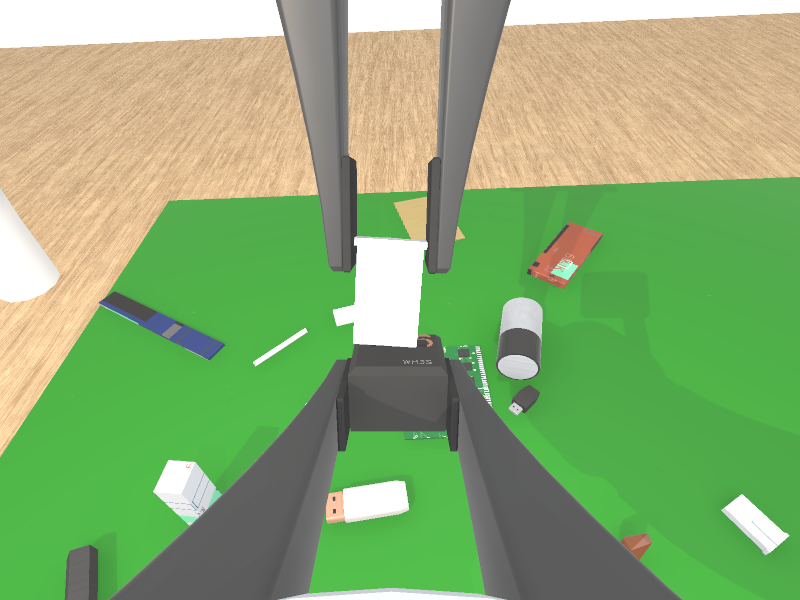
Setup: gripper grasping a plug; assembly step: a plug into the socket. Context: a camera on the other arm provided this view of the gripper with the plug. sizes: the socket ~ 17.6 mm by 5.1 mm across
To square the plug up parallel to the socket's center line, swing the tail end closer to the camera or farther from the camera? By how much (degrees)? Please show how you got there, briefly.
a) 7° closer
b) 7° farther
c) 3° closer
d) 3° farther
If it were straight, the plug would be seen about 64° from end-on
It's seen about 71° from end-on
Its tail end leans 71 - 64 = 7° farther from the camera, so its leading end points closer to the camera
So: a

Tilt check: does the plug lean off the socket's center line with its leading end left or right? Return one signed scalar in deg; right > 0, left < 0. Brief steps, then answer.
Leading end at (385, 343)
20 mm back along its center line: (389, 270)
If it were straight, that would be at (384, 273)
The difference has a component of 5.1 px right
At about 3.86 px/mm, that's 5.1 / 3.86 = 1.3 mm
Its tail end leans asin(1.3 / 20) = 4° that way, so its leading end points left
So: -4

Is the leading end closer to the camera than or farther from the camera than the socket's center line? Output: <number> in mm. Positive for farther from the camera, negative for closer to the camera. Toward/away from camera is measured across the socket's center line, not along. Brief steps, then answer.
Leading end at (385, 343), socket at (398, 342)
Gap along the axis ≈ 7.6 mm
Pushed straight in, it lands at (385, 368)
Its miss has a component of 24.9 px closer to the camera
Scale that way ≈ 1.59 px/mm
Offset = 24.9 / 1.59 = 15.7 mm
So: -15.7

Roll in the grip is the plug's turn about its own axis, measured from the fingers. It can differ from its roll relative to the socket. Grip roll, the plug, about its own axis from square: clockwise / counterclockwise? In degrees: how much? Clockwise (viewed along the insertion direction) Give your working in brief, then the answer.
Across its leading end, its midline runs from (353, 341) to (416, 345)
Square in the fingers, that would run from (353, 341) to (416, 345)
So it's rolled about 0°
So: 0°

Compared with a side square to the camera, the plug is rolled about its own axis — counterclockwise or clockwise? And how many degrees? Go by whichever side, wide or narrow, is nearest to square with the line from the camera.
1° clockwise
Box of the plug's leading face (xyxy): [353, 338, 416, 348]
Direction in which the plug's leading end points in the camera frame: [-0.06, 0.97, 0.23]
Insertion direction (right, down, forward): [0.00, 0.94, 0.35]
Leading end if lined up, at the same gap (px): (398, 320)
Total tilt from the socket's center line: 8°
